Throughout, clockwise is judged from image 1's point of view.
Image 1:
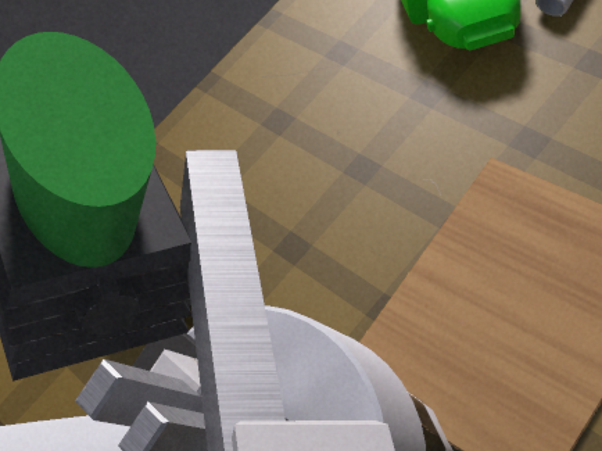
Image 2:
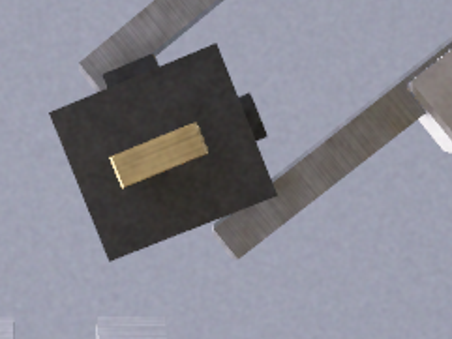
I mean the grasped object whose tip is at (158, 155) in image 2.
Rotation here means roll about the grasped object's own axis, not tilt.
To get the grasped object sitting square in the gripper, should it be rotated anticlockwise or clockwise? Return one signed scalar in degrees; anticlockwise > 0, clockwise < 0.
-17
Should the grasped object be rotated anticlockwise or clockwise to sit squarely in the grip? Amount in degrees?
Clockwise, 17 degrees
